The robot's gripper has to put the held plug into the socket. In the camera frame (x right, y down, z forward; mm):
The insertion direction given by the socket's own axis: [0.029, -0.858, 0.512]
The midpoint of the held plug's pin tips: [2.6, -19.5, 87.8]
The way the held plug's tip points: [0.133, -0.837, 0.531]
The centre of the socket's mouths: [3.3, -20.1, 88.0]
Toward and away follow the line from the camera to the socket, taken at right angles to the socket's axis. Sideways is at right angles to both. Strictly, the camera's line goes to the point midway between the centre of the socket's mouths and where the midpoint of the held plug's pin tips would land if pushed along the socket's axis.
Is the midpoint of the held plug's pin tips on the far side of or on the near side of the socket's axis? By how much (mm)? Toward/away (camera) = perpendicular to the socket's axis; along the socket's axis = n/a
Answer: 0 mm
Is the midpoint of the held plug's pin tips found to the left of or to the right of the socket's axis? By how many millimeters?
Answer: Left, 1 mm
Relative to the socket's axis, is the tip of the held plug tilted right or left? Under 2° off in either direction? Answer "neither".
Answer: Right
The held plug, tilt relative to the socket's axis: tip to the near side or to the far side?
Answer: Far side
